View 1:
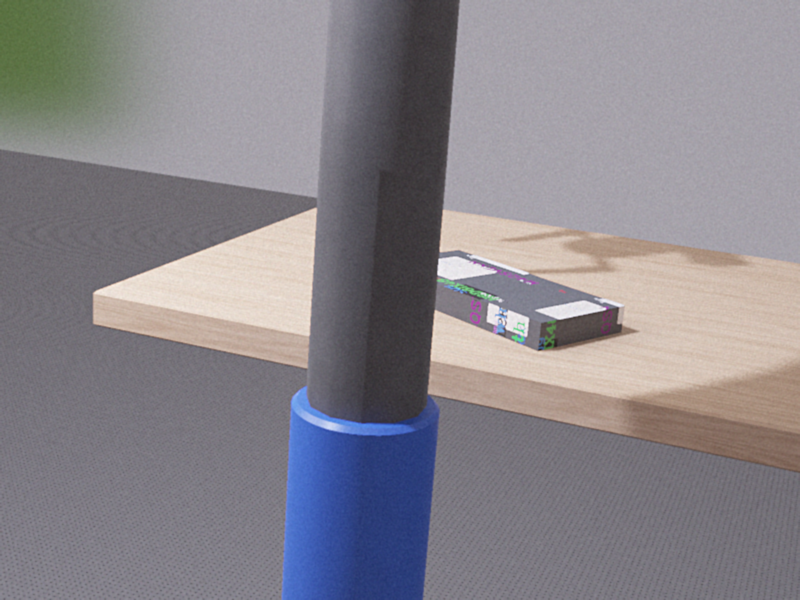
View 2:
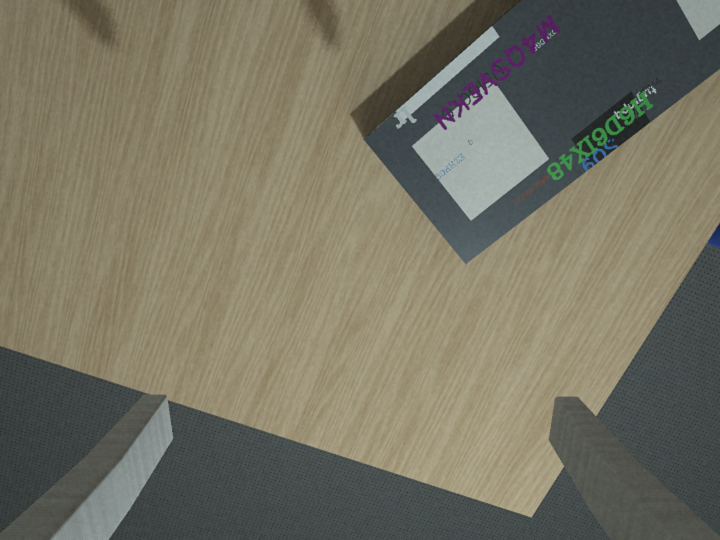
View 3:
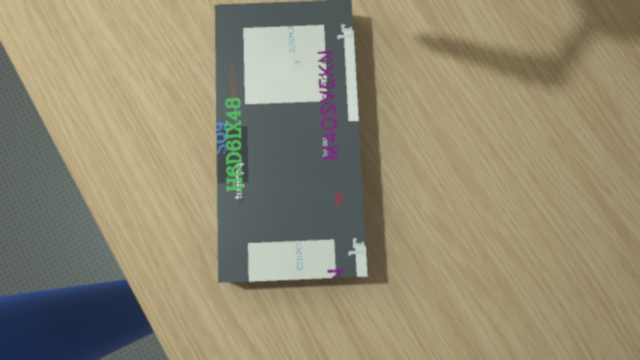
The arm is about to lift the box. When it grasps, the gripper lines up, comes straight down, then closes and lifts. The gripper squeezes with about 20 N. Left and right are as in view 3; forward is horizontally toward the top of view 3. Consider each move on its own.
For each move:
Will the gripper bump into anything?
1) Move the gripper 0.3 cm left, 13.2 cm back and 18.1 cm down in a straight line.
Yes
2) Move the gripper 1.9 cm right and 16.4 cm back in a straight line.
No
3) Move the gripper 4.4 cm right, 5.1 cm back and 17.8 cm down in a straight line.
Yes
